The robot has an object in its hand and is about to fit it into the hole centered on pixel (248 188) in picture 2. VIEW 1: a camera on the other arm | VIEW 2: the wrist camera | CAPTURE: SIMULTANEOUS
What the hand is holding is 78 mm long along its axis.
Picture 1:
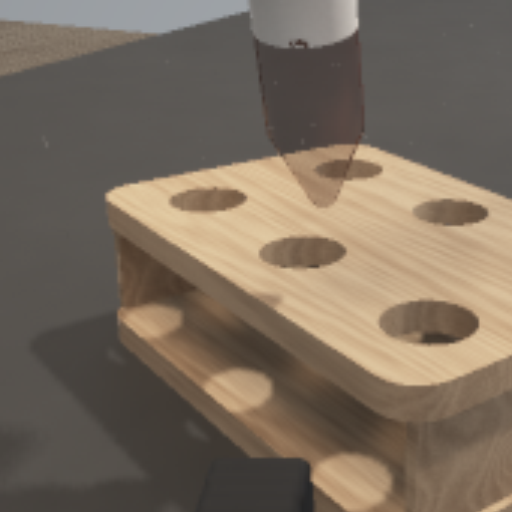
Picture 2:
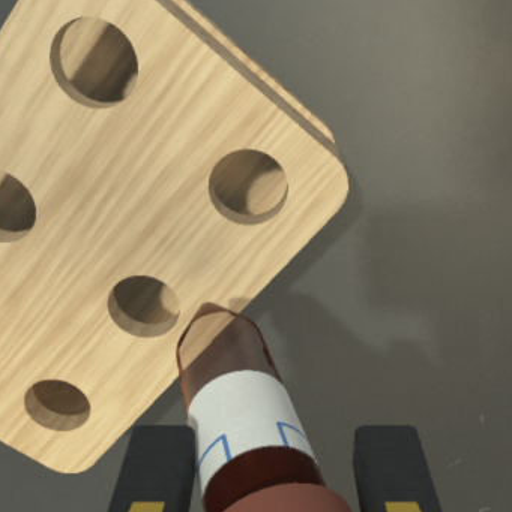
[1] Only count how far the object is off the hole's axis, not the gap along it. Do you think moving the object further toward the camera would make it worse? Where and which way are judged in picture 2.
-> No

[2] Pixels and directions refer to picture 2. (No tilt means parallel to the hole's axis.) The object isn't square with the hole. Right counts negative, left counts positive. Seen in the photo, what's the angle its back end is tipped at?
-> -14°

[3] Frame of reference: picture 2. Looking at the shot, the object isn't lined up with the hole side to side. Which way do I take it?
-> Right

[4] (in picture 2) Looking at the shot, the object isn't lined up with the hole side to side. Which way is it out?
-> Left
